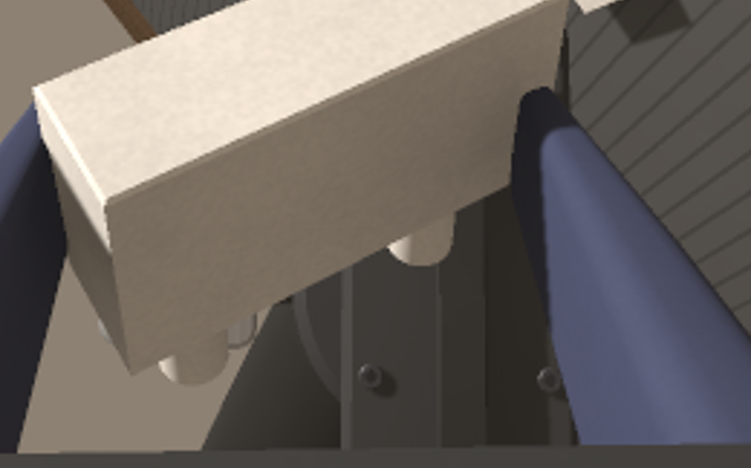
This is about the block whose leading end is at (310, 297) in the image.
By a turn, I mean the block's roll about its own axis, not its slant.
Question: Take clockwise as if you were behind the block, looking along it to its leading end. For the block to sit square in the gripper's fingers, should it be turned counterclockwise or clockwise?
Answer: Clockwise

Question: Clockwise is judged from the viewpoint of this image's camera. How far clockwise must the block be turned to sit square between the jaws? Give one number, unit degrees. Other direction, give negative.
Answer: 30
